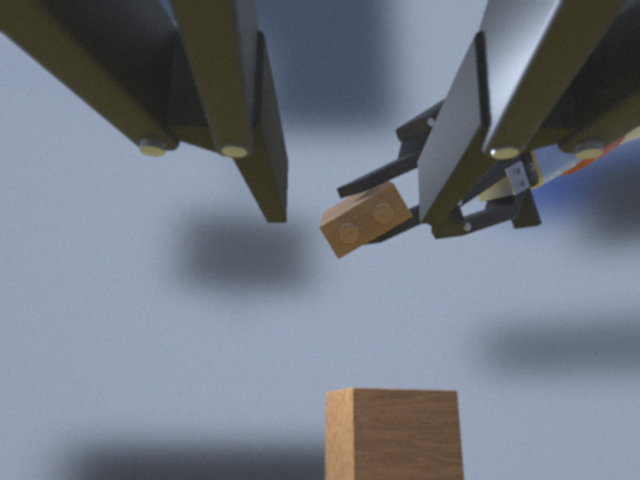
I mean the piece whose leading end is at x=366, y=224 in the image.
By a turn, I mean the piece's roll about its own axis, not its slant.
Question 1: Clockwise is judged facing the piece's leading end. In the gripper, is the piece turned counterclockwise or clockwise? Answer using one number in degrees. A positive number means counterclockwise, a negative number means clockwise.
+10
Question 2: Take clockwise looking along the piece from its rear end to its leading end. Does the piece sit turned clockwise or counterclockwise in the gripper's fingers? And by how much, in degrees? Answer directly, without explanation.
clockwise, 10°
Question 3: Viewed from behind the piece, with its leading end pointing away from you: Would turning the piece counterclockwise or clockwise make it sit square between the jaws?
counterclockwise
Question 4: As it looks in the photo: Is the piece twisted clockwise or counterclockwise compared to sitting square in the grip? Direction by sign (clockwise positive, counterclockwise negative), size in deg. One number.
-10
